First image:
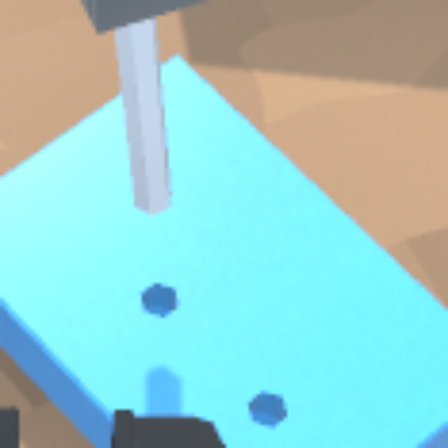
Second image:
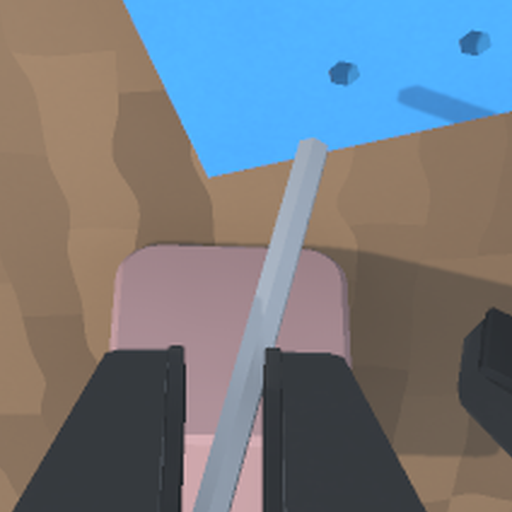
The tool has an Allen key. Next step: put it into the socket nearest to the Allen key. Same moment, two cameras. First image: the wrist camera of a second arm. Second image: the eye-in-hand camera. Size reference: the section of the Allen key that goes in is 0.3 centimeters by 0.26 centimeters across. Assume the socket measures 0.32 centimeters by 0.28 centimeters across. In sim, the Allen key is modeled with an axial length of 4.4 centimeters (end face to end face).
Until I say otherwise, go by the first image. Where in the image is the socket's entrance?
[159, 300]
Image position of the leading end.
[153, 202]
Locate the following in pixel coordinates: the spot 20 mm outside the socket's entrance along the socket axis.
[181, 159]
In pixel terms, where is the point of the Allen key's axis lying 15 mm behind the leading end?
[137, 51]
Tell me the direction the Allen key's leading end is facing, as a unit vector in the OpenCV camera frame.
[0.10, 0.58, 0.81]
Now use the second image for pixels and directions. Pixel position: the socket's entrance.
[344, 73]
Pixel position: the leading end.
[313, 147]
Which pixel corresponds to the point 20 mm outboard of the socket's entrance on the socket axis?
[352, 231]
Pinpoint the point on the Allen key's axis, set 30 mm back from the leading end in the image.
[236, 423]
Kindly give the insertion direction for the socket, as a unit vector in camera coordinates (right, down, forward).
[0.01, -0.81, 0.59]
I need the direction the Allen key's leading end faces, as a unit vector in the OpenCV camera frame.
[0.23, -0.81, 0.53]
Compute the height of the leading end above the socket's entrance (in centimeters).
0.99 cm
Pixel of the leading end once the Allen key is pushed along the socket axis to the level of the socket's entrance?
[311, 73]
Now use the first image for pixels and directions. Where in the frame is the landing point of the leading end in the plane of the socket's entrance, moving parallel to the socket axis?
[144, 268]
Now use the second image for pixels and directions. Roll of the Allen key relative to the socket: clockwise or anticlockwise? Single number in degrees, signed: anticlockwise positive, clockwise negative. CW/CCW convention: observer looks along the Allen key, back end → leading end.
-18.9
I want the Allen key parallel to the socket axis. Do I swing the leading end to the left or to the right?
left
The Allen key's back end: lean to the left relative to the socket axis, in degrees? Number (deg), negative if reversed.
13.2
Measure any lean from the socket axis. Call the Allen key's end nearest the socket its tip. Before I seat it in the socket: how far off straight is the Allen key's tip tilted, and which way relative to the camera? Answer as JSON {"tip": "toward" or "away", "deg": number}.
{"tip": "toward", "deg": 2.0}
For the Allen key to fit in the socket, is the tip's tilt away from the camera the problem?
No
